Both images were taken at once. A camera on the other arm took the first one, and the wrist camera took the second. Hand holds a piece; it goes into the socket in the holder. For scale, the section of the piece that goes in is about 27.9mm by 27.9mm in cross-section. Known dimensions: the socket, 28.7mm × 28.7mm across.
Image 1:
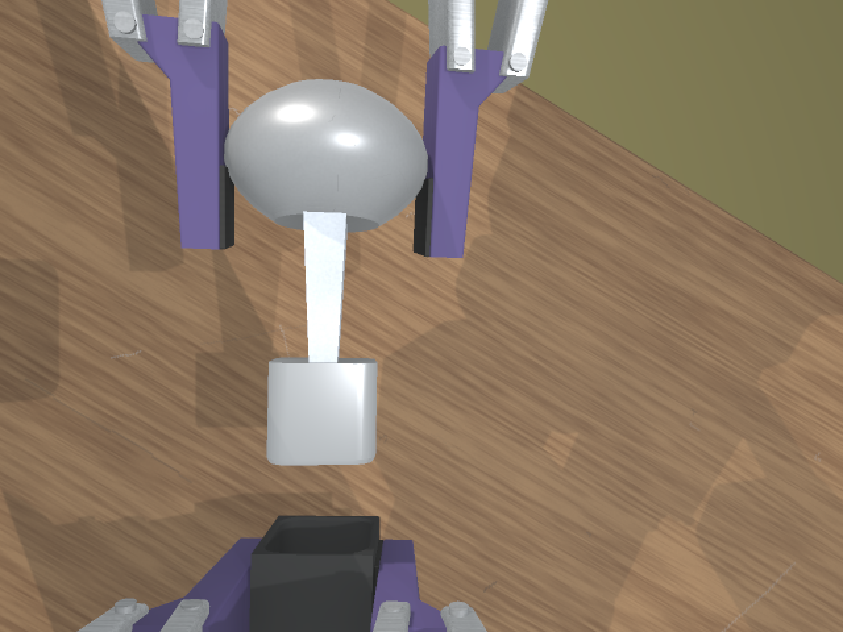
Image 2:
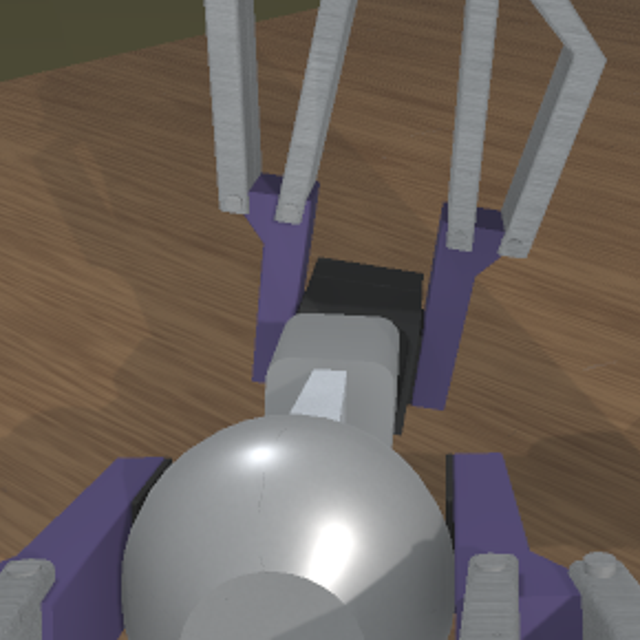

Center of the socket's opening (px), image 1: [321, 533]
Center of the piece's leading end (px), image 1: [323, 453]
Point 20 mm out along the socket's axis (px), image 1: [322, 465]
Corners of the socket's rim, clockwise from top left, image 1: [283, 517], [373, 518], [366, 552], [260, 551]
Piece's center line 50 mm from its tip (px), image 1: [326, 271]
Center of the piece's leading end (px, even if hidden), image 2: [340, 366]
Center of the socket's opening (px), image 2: [351, 372]
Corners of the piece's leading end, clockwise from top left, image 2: [287, 312], [397, 318], [392, 419], [285, 413]
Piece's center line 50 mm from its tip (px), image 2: [314, 481]
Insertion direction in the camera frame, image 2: [0.00, -0.20, 0.98]
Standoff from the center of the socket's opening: 26.6 mm
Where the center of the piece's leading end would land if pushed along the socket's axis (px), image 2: [350, 322]
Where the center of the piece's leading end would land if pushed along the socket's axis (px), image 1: [321, 551]
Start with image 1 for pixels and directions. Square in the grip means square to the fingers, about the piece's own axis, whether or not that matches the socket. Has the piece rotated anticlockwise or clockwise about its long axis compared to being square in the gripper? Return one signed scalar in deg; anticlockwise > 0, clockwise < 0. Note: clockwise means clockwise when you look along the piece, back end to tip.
-4
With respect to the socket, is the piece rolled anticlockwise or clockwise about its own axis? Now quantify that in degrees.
Anticlockwise, 6 degrees
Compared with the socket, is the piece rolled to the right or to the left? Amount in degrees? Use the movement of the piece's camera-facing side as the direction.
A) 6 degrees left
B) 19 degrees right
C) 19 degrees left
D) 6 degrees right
D
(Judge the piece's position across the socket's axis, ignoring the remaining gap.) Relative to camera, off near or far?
Near
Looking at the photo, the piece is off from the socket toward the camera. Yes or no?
Yes
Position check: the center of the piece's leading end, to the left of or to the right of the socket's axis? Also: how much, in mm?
Right, 0.1 mm
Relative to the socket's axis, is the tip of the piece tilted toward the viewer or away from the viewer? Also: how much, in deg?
0 degrees
